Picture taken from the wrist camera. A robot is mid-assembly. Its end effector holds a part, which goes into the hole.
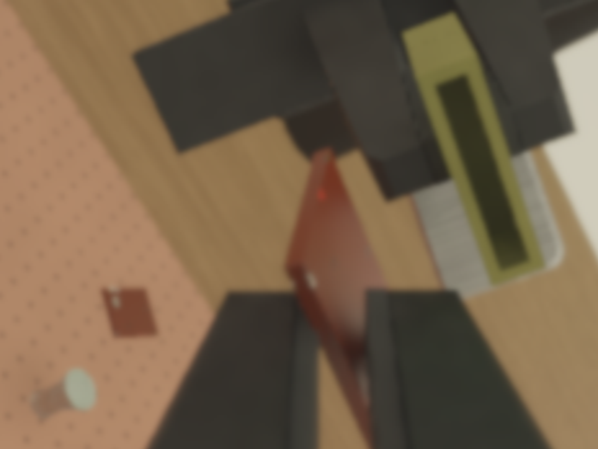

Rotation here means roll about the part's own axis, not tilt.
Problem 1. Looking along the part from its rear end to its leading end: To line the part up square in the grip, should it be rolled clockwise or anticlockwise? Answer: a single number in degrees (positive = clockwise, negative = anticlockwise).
+22
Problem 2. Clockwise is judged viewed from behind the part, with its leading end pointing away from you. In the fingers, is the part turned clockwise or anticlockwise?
anticlockwise
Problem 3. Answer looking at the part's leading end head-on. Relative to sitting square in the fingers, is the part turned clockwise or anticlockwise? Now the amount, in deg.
22° clockwise
